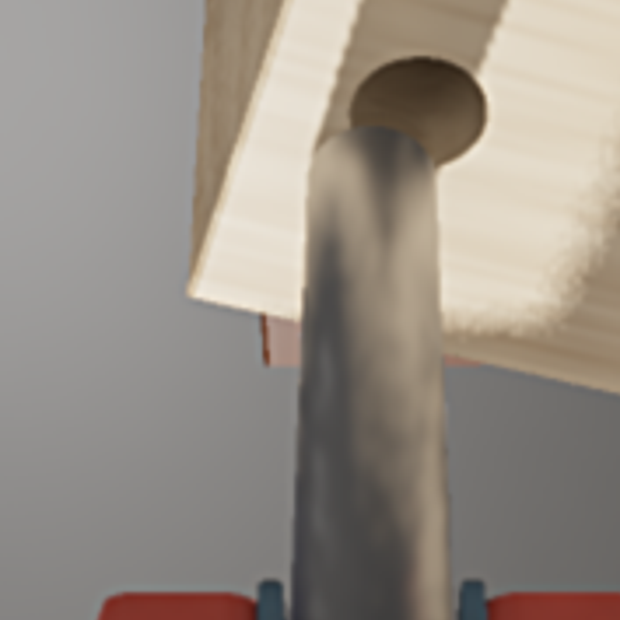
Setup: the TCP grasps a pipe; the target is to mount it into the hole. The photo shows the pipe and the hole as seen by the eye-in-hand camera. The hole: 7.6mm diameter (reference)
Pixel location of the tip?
(371, 184)
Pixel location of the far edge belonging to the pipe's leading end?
(373, 240)
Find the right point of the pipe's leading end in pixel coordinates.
(437, 183)
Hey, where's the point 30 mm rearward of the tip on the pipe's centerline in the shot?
(371, 563)
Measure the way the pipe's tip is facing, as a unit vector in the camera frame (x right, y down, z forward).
[0.00, -0.77, 0.63]
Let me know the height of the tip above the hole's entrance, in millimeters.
1 mm
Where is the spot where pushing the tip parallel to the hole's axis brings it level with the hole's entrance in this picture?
(371, 171)
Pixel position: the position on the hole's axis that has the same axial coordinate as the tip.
(419, 128)
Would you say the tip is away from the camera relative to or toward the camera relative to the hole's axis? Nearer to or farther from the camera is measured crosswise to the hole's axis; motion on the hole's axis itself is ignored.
Away
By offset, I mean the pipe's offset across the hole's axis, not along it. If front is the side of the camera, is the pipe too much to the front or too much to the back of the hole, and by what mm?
Too much to the back, 4 mm.
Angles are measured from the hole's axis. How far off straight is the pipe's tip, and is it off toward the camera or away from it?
8°, away from the camera
